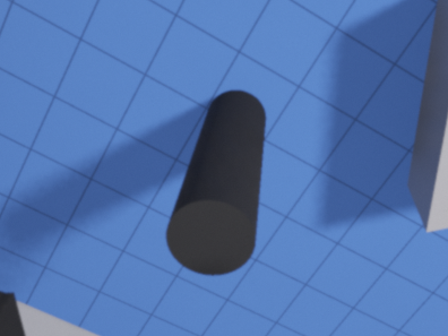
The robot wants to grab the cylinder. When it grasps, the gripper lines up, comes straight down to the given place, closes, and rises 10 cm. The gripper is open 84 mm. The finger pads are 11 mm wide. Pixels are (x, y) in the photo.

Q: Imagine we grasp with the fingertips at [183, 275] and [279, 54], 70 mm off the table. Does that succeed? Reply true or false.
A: true
